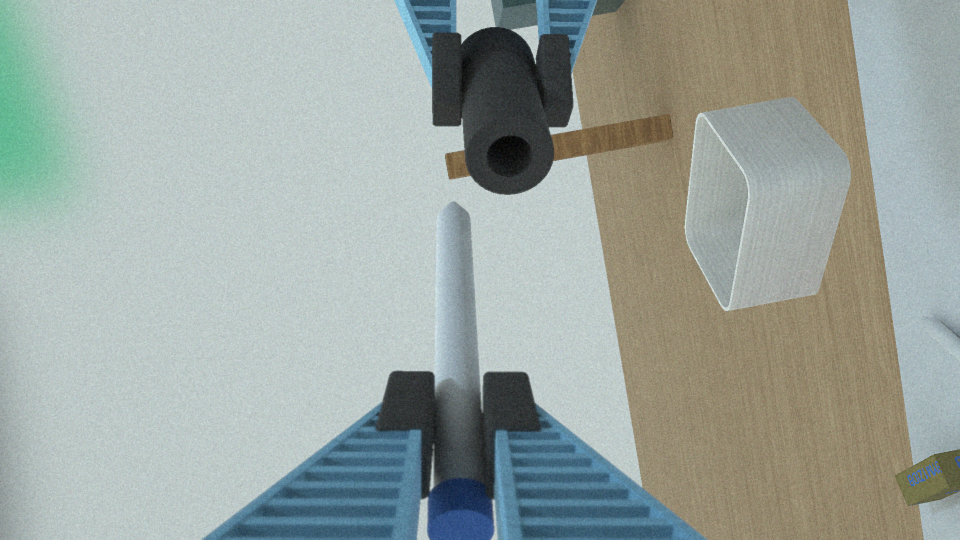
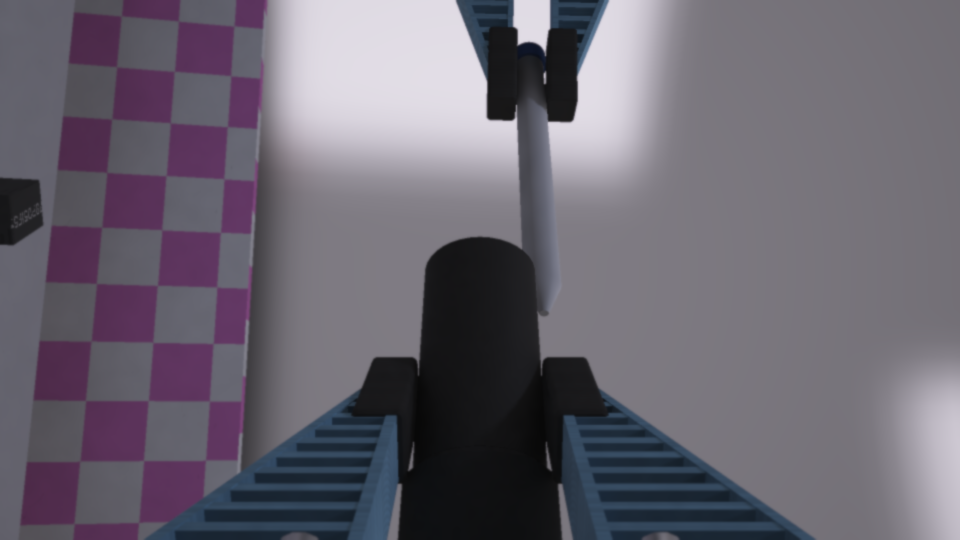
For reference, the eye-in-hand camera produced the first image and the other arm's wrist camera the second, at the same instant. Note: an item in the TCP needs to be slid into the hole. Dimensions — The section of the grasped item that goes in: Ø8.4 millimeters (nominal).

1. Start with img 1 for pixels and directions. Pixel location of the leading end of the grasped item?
(453, 204)
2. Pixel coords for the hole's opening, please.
(509, 156)
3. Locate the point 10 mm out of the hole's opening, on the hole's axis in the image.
(513, 175)
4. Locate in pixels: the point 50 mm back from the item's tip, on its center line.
(456, 330)
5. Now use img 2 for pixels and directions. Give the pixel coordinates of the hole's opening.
(480, 273)
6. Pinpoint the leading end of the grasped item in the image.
(544, 313)
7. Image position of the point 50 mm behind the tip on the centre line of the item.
(534, 160)
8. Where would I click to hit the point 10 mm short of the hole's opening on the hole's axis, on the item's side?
(480, 237)
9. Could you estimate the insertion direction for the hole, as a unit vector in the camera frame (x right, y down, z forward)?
[0.00, 0.75, -0.66]
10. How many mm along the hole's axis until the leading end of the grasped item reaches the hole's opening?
0 mm
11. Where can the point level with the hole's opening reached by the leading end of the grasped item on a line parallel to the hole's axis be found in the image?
(544, 315)
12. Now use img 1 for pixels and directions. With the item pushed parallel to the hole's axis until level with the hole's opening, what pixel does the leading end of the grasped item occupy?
(453, 204)
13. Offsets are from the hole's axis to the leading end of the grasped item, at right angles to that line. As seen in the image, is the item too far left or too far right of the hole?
Too far left
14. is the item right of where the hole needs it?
no
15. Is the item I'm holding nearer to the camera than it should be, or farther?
It's farther than it should be.
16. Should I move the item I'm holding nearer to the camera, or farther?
I should move it nearer.
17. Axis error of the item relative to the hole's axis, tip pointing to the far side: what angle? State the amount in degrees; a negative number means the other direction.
1
